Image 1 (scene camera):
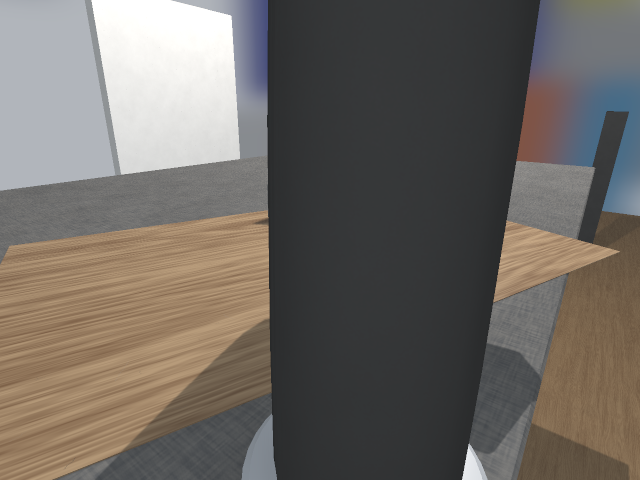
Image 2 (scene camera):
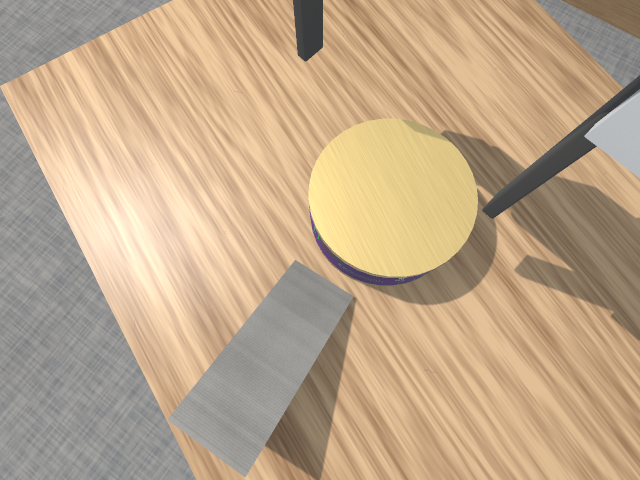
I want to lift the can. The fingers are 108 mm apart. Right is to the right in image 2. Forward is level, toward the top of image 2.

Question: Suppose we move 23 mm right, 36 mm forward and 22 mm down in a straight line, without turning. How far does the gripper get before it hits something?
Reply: All the way
